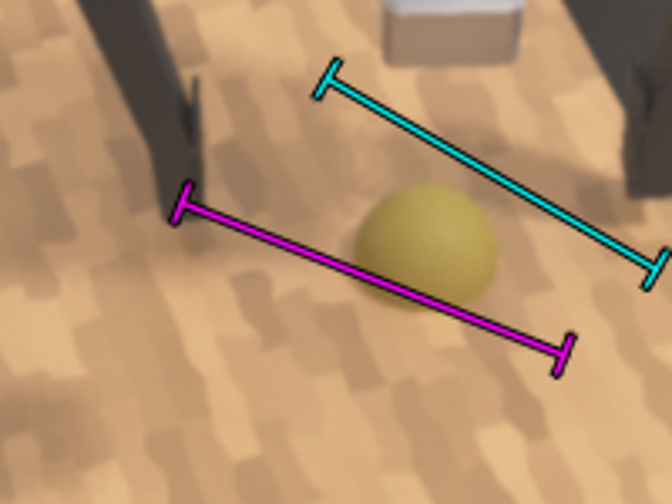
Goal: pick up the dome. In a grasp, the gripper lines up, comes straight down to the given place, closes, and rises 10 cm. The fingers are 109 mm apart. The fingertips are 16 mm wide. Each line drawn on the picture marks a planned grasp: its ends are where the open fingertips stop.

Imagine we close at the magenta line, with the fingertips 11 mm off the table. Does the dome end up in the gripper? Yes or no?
No
